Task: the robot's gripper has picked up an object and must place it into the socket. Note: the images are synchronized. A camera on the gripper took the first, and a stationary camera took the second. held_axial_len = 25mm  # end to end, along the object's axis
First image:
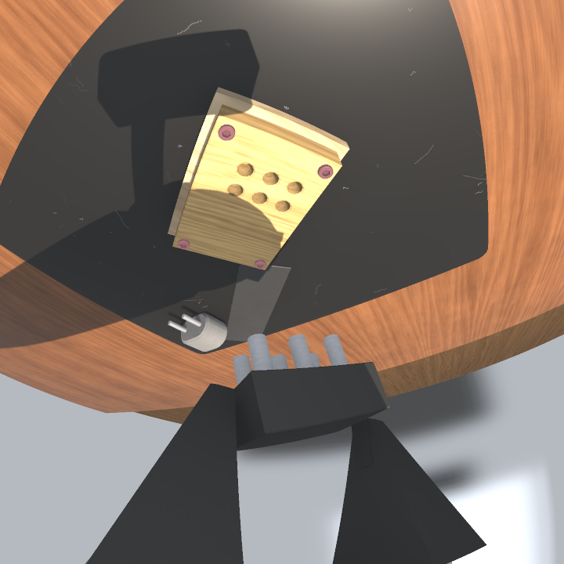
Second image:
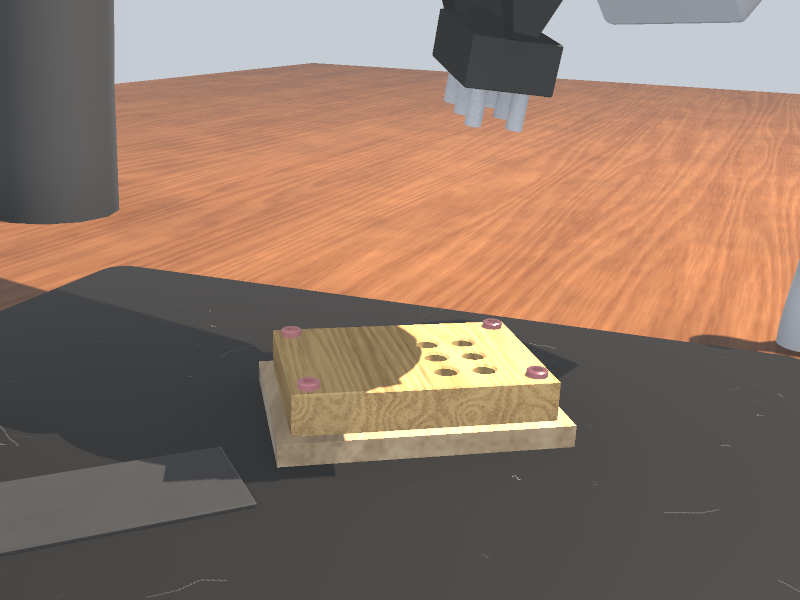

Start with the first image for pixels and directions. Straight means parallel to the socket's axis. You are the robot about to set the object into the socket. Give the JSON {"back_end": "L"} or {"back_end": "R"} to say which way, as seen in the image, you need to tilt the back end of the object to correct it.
{"back_end": "L"}
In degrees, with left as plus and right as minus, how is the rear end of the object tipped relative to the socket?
-10.5°
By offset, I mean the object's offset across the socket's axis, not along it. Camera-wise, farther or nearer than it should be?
Nearer
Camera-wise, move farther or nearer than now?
Farther
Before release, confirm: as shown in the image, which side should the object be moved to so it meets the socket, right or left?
Left
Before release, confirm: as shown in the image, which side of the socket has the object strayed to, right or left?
Right
